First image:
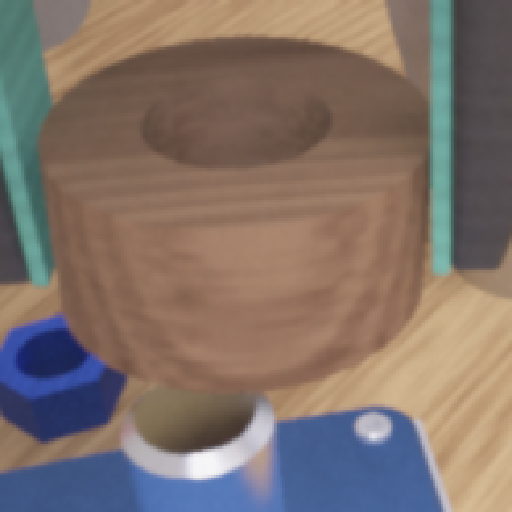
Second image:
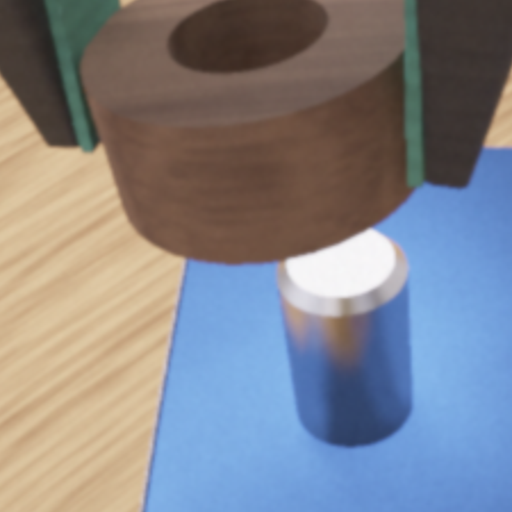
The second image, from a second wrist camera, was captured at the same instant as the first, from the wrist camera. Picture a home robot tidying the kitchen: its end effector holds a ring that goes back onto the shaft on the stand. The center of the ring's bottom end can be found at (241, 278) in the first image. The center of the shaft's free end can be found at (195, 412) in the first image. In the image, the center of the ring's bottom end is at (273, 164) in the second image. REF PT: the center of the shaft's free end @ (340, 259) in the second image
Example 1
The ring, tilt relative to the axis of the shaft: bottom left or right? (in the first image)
Left

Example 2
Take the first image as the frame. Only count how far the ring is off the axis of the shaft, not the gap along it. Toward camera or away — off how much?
1.0 mm away from the camera.

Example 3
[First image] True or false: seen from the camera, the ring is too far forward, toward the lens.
False
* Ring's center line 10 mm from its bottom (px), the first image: (238, 183)
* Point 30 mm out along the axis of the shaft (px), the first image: (153, 143)
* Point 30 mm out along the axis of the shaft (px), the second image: (319, 26)
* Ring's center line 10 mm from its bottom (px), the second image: (257, 83)
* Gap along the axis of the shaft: 14.3 mm
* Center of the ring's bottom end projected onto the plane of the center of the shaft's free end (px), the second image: (287, 266)
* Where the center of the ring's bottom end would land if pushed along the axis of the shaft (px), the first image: (255, 396)

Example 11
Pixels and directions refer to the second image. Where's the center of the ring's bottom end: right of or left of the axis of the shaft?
Left

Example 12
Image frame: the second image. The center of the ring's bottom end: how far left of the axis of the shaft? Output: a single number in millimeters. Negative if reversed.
5.9
